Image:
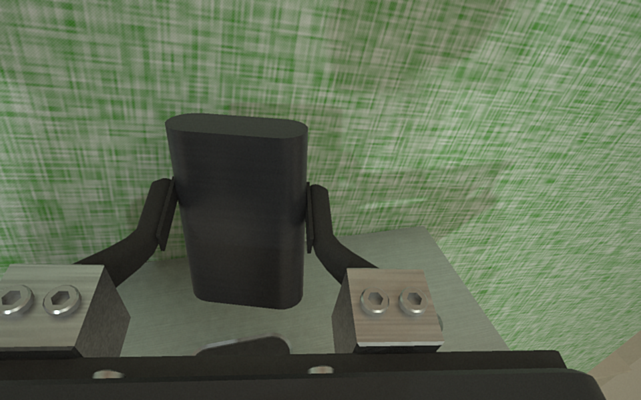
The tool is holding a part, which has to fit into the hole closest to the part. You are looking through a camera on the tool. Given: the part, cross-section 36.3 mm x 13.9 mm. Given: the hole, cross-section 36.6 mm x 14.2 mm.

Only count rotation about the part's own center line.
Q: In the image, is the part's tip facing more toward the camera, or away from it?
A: Away
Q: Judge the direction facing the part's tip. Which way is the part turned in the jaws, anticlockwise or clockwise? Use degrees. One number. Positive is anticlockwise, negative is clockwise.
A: 11
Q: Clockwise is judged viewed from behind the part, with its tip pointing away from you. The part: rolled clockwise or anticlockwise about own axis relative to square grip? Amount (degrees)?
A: Clockwise, 11°
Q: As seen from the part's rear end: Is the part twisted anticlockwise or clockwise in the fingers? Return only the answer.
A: Clockwise
